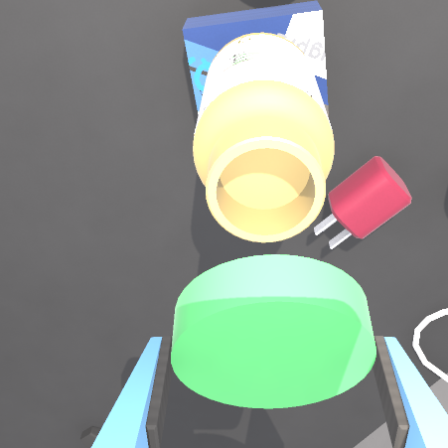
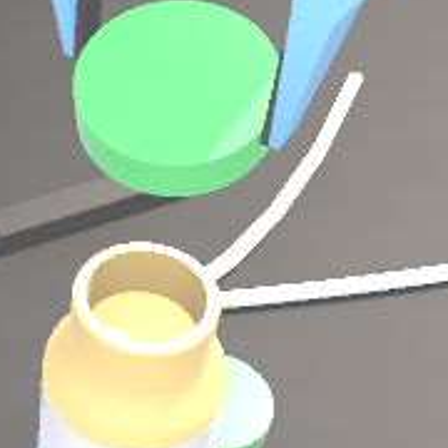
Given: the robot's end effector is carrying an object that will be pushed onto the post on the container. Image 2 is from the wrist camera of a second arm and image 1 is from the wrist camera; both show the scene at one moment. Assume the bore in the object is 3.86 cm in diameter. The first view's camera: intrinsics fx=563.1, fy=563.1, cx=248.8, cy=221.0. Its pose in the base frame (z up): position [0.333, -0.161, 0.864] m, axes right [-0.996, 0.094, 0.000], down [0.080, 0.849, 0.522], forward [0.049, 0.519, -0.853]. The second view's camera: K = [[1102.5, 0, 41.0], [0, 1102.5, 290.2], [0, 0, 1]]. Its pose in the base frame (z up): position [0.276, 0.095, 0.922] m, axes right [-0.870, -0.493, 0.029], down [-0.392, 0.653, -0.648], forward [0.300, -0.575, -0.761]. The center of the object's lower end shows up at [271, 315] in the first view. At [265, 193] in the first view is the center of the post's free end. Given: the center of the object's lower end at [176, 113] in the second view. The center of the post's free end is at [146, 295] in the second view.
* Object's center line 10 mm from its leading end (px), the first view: [273, 355]
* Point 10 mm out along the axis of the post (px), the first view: [266, 209]
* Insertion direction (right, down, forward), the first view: [0.00, -0.52, 0.85]
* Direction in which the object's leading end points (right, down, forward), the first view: [-0.02, -0.72, 0.69]
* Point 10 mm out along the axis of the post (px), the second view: [150, 268]
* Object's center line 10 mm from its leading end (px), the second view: [176, 83]
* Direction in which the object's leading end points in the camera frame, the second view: [0.10, 0.47, 0.88]
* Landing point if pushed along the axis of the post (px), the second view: [148, 291]
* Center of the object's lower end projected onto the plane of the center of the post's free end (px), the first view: [264, 190]

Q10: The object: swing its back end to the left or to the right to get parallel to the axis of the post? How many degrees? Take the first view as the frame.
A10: 0°

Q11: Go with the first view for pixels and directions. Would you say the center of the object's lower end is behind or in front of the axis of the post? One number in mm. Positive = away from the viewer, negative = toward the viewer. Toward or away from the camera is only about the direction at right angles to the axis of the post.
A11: -1

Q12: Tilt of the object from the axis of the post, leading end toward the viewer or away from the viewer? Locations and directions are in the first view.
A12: Toward

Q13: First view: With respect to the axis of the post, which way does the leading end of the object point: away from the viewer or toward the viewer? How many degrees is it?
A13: Toward, 15°

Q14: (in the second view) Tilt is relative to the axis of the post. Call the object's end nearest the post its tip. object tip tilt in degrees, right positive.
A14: 5

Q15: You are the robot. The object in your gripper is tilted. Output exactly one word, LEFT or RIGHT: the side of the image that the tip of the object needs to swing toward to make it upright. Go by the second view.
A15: LEFT

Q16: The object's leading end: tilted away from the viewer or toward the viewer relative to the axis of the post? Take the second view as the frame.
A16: Away

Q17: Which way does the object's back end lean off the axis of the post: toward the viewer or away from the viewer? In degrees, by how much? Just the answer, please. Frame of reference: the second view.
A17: Toward, 14°

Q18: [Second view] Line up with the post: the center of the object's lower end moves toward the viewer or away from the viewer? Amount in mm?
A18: Toward, 1 mm
